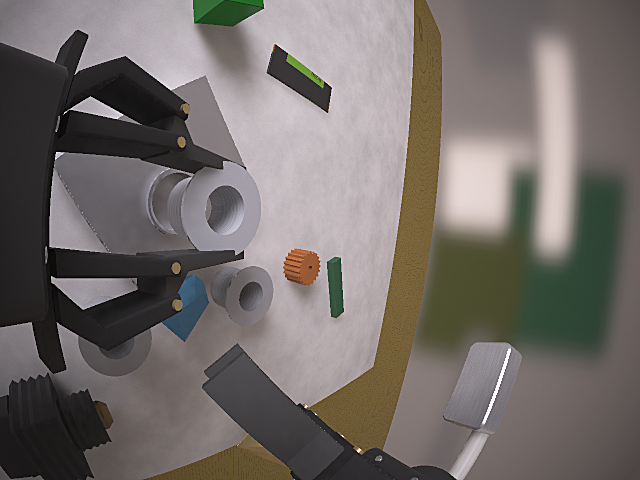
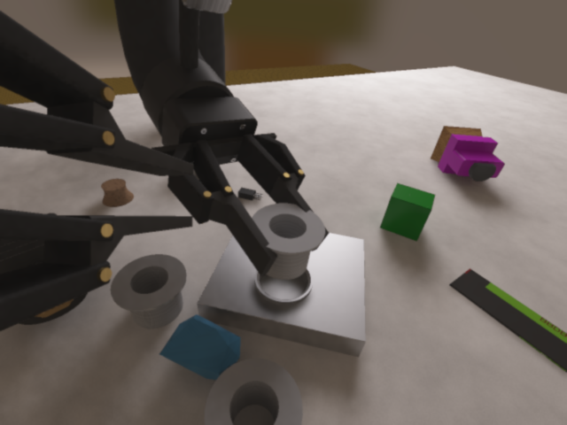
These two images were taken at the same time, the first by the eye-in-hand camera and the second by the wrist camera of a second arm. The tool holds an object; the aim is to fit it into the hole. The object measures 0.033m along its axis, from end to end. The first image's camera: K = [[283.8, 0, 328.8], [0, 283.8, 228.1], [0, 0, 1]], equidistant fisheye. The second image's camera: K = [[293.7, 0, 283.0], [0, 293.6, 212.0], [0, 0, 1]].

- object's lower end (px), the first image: (194, 208)
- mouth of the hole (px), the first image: (179, 201)
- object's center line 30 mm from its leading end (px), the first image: (222, 209)
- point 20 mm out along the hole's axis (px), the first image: (193, 202)
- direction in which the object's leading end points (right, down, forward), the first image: [-0.84, -0.08, 0.54]
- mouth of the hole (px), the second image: (284, 277)
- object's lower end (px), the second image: (282, 259)
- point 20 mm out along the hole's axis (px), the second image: (286, 259)
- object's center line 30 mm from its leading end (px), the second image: (287, 229)
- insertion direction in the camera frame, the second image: [-0.07, 0.79, 0.61]
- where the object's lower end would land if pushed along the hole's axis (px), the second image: (280, 278)
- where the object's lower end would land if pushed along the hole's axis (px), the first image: (179, 206)
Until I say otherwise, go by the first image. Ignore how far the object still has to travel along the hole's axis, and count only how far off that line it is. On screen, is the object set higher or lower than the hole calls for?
lower
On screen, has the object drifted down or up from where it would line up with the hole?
Down
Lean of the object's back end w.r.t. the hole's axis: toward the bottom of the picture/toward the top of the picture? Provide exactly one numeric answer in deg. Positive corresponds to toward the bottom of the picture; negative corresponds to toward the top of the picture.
-1
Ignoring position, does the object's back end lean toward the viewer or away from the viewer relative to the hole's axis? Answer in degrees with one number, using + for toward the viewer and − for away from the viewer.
-1
